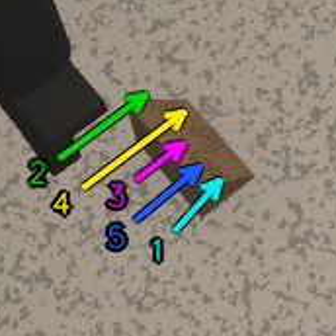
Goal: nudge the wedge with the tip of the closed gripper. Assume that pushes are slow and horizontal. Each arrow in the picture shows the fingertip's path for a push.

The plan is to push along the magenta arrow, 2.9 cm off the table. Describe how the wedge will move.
It slides along with almost no turn.
